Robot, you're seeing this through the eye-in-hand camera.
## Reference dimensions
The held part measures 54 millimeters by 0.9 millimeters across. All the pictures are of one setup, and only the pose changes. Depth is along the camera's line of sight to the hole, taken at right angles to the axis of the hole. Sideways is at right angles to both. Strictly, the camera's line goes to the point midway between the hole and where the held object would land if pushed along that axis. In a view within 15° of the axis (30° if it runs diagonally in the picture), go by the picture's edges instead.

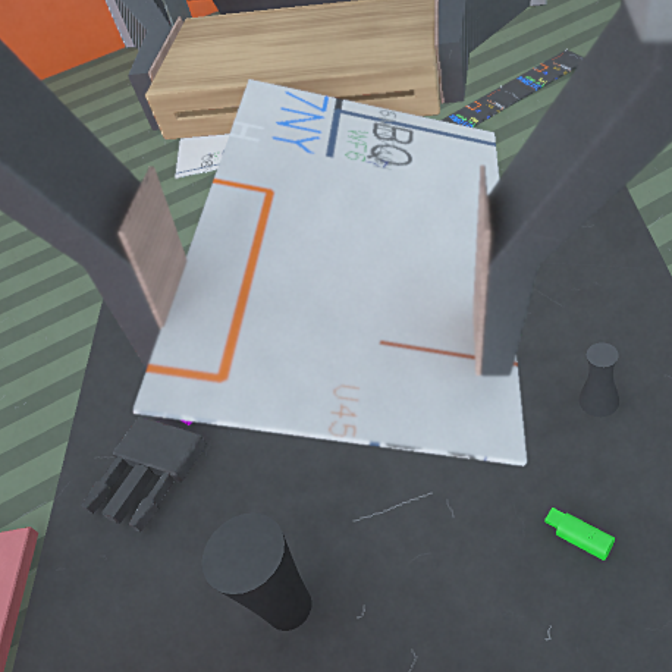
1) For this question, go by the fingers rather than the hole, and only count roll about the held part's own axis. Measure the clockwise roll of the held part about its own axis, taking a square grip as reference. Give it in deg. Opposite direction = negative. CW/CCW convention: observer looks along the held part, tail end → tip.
14
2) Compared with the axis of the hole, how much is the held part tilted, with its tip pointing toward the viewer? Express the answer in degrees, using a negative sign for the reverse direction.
0
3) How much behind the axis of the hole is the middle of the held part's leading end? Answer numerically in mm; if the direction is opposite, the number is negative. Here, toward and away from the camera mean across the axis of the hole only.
-6.7
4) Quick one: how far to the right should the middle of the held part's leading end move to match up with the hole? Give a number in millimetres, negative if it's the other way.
-17.5
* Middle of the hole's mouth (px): x=293, y=105
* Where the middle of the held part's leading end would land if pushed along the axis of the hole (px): x=376, y=97

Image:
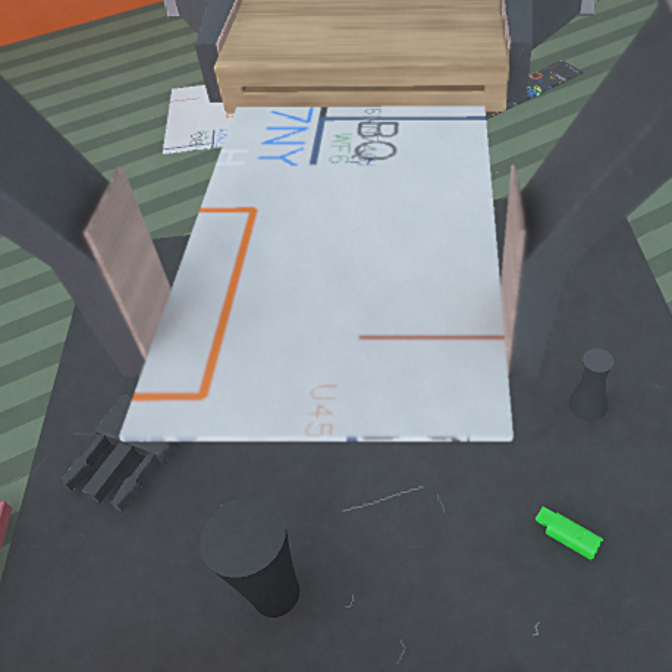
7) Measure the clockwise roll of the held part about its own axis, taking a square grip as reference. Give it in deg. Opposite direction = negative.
0
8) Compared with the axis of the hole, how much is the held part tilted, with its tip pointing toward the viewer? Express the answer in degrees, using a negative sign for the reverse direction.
0
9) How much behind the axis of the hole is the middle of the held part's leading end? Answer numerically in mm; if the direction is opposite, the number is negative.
0.0
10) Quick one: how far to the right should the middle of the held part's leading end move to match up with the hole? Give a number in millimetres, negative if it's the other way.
0.0
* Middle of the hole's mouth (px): x=363, y=89
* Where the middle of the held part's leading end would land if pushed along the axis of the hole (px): x=363, y=89

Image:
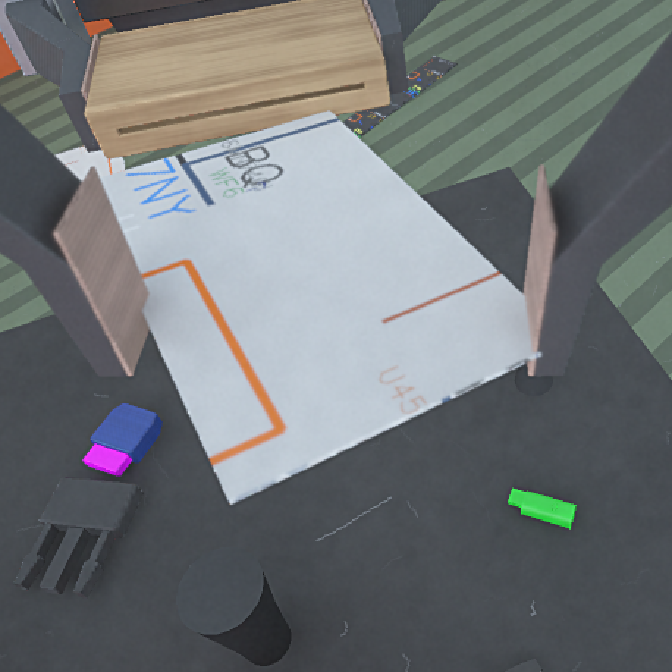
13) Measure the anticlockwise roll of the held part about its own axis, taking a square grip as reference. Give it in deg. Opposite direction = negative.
1
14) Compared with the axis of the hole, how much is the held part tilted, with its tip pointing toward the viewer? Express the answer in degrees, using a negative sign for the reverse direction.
-5
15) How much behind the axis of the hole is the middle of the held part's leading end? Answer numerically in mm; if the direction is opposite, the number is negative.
3.7
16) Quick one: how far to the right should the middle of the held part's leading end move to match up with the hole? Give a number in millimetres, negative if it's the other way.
6.6
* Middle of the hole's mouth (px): x=244, y=108
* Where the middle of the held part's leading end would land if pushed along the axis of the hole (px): x=213, y=123

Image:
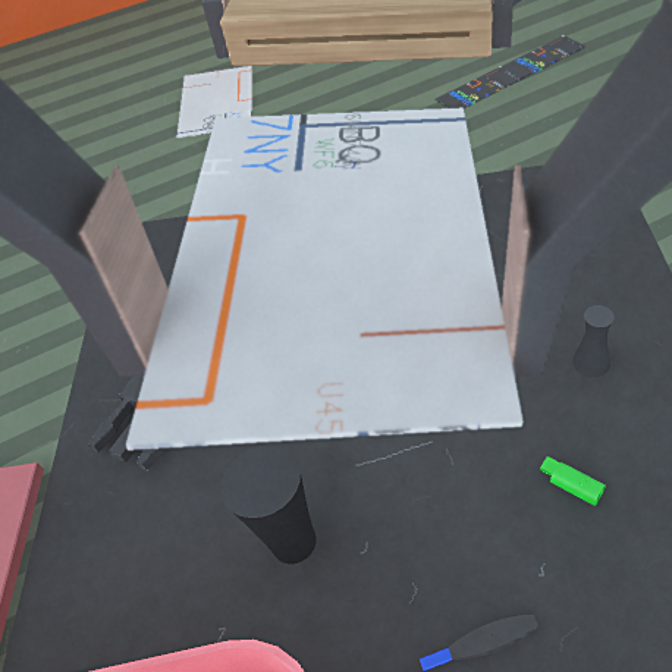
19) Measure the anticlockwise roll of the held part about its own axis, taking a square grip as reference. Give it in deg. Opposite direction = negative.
0
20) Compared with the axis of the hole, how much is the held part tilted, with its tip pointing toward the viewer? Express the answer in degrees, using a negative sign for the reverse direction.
-3
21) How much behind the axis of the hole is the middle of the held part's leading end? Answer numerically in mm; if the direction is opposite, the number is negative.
3.3
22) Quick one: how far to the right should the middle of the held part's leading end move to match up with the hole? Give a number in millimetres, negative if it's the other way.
1.2
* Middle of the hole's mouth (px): x=357, y=39
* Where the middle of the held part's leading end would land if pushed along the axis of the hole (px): x=350, y=50

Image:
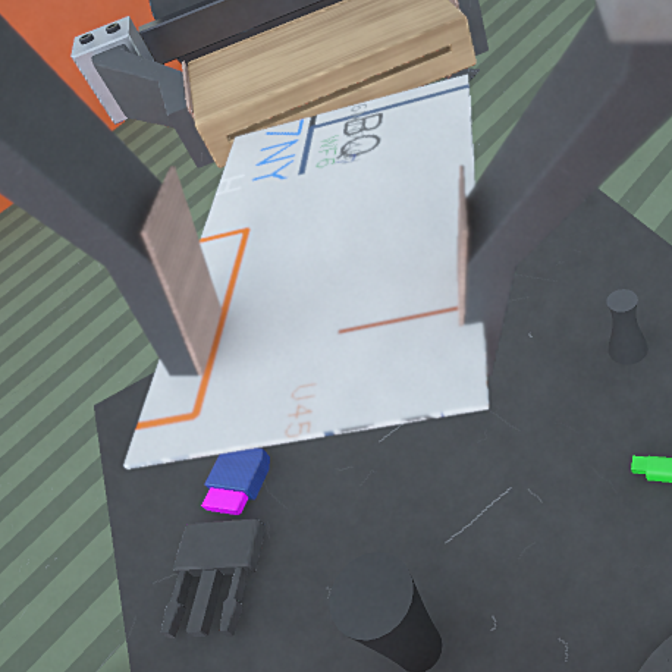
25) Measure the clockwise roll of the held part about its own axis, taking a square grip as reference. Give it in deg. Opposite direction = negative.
-16
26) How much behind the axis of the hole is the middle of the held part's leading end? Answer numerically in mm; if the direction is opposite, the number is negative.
-0.2
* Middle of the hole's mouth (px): x=340, y=93
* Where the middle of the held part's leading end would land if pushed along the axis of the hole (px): x=340, y=92

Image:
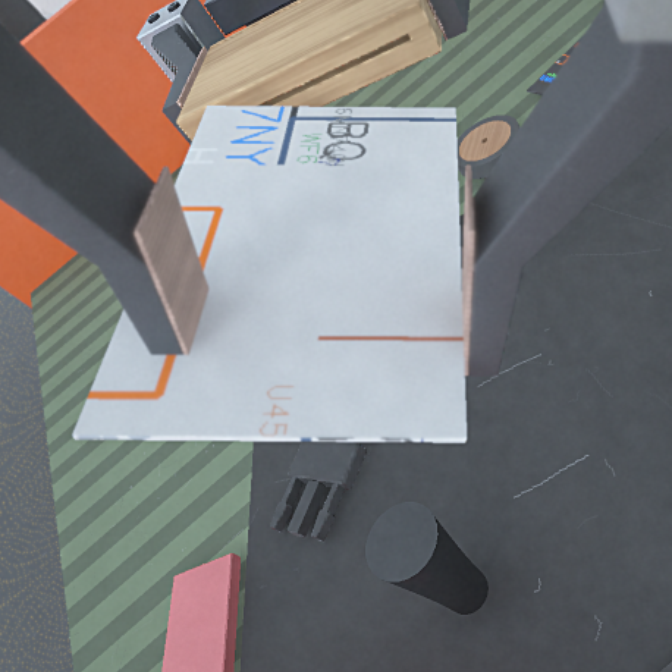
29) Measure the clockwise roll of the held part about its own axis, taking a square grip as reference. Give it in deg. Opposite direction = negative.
1
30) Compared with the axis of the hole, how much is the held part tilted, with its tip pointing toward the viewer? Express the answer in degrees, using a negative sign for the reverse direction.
0
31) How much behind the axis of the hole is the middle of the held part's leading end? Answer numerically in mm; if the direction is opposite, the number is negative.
-3.1
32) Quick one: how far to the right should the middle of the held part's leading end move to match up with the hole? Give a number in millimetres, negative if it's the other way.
-6.9
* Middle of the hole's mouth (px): x=303, y=88
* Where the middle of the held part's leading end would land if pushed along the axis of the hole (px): x=336, y=84

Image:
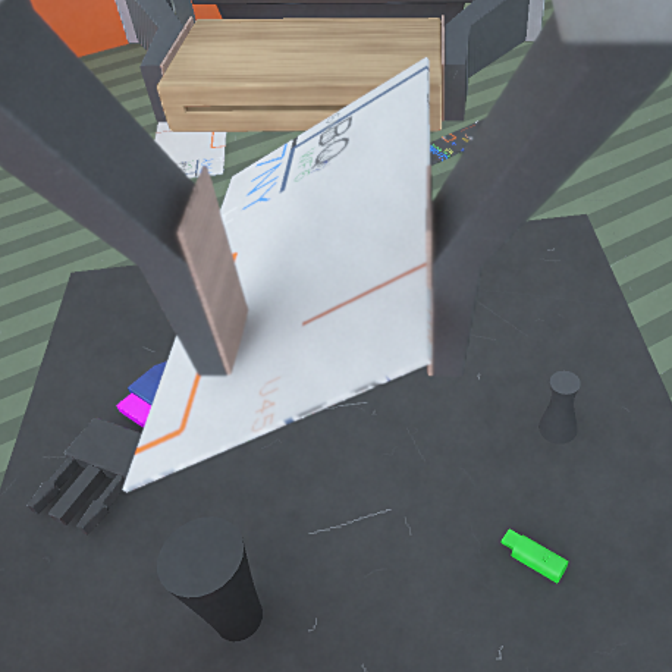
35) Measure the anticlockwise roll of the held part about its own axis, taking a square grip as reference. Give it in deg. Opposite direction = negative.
31
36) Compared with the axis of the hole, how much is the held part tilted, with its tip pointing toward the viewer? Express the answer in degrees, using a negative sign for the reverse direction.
-1
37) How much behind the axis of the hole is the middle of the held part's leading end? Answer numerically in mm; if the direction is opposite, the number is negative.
-3.7
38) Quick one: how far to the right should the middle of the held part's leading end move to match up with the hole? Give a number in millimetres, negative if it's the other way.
-5.5
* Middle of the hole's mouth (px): x=302, y=109
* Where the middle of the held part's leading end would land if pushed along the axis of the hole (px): x=329, y=102

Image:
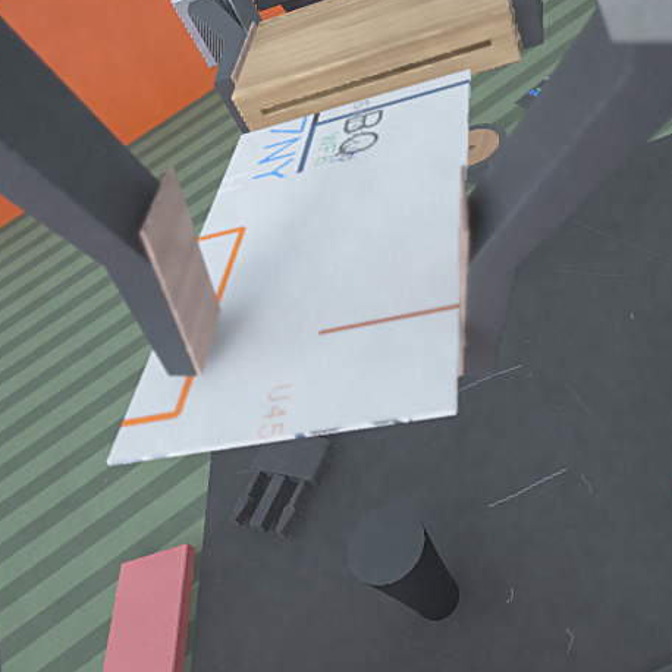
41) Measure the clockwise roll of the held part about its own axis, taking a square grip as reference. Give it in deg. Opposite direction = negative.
-18
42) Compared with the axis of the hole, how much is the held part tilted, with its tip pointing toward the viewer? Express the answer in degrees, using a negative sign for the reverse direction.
1
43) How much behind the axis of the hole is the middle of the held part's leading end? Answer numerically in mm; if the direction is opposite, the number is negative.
2.4
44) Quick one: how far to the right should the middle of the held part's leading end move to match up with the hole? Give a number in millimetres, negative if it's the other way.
3.9
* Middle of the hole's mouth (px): x=372, y=79
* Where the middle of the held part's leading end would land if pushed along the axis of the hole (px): x=353, y=86
